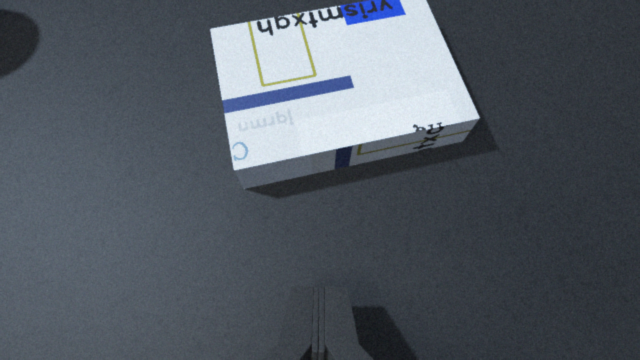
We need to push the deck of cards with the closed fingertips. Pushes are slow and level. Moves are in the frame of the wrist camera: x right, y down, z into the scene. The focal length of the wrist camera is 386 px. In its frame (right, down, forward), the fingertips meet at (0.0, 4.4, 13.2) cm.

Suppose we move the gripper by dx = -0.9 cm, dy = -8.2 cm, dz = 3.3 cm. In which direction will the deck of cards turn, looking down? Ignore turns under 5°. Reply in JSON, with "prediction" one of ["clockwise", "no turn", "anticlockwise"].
{"prediction": "clockwise"}
